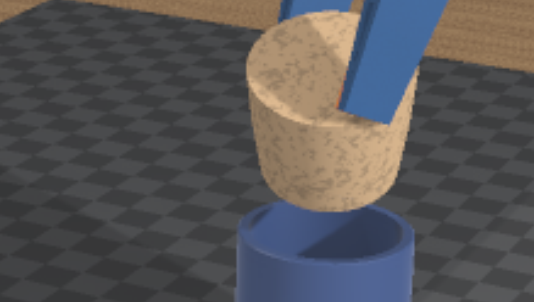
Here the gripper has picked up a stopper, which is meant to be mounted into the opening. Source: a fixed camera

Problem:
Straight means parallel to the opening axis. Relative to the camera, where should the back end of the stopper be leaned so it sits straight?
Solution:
Away from the camera
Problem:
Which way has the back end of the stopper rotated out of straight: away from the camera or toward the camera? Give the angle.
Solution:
Toward the camera, 25°
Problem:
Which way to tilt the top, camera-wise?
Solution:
Away from the camera.
